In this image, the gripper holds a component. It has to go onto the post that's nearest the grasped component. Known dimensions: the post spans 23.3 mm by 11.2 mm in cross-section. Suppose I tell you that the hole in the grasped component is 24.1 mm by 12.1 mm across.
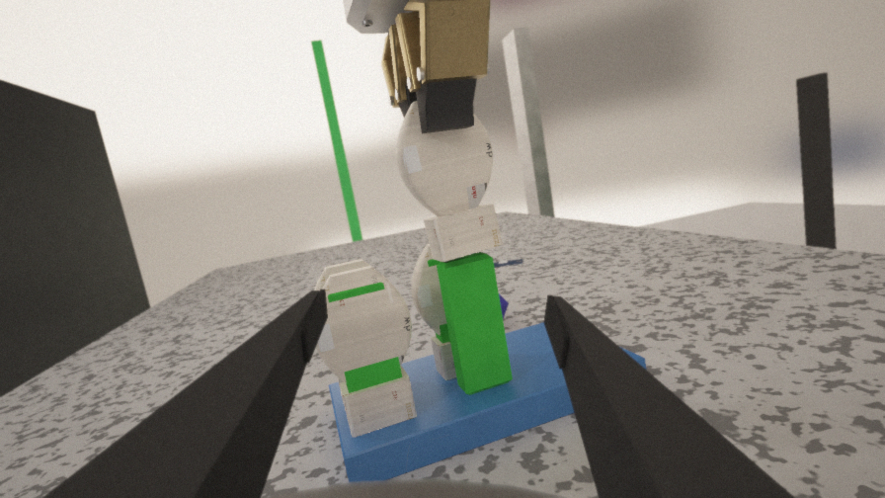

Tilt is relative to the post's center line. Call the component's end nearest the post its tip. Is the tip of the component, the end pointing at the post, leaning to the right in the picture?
Yes
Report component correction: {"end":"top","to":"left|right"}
{"end":"top","to":"right"}
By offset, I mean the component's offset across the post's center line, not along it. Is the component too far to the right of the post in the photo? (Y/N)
Y
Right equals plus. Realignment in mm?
-2.1 mm
